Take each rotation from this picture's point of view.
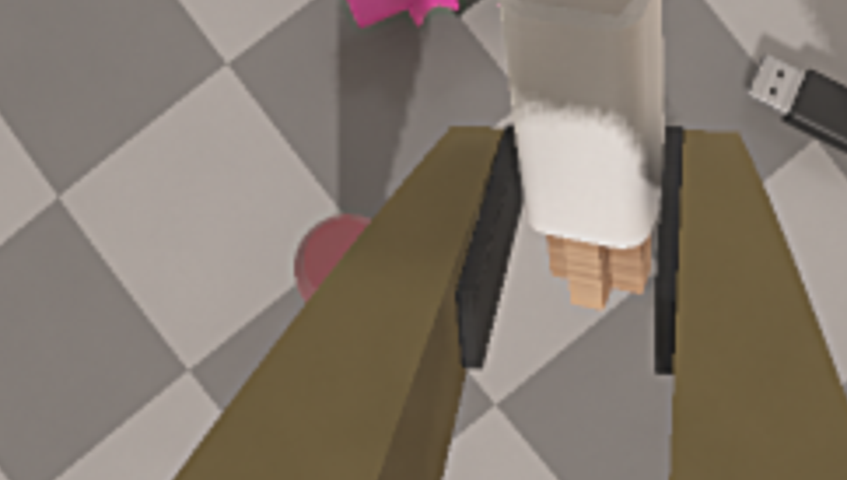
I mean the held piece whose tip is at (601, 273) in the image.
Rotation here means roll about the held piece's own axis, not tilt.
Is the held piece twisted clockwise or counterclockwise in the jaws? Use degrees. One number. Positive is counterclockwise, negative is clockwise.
-14
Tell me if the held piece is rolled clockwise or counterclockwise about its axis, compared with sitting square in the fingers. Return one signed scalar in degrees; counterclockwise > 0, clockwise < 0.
-14
